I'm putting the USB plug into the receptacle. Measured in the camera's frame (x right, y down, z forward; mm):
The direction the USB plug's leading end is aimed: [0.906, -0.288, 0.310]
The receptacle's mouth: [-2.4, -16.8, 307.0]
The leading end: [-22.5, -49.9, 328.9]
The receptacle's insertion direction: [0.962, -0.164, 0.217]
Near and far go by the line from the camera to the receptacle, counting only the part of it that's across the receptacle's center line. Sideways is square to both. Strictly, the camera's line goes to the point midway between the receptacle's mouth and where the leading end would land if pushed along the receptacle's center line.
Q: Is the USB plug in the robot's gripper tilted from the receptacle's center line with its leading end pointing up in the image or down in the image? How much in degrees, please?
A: 7 degrees up

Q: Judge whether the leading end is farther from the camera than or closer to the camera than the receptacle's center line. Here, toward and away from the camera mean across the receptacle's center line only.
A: Farther

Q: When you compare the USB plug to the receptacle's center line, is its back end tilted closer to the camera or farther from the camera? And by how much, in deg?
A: 6 degrees closer

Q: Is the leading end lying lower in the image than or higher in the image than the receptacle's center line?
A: Higher
